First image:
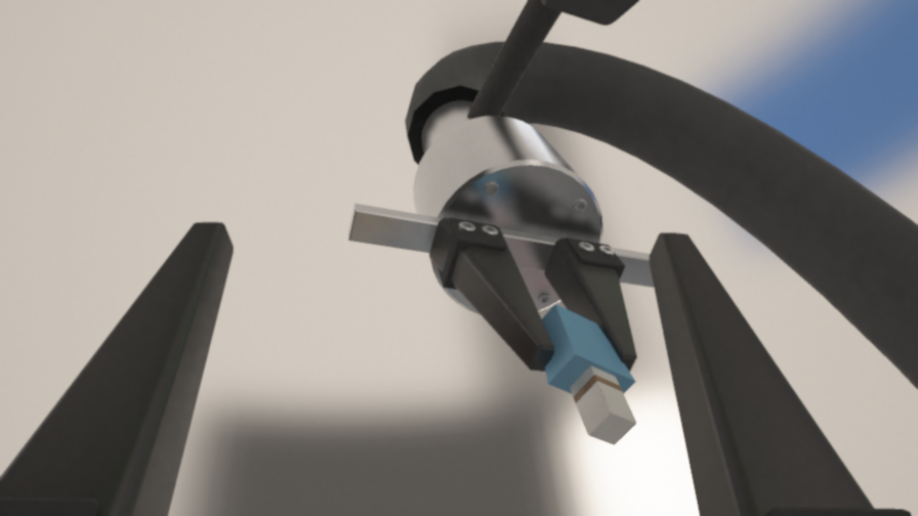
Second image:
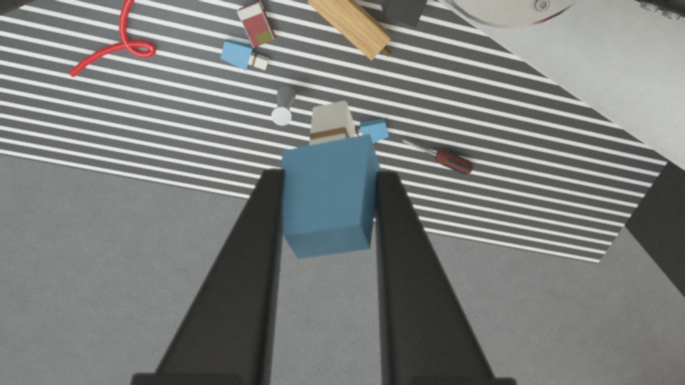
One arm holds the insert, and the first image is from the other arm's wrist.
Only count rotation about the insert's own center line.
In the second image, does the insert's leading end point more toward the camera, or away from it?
away
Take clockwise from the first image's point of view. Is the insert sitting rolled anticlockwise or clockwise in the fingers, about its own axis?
clockwise
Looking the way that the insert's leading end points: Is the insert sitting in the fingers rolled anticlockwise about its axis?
yes
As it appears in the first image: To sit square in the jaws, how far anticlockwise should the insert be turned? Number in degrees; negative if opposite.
17.5
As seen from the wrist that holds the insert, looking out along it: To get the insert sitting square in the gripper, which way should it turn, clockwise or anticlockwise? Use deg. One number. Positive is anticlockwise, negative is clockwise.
-17.5
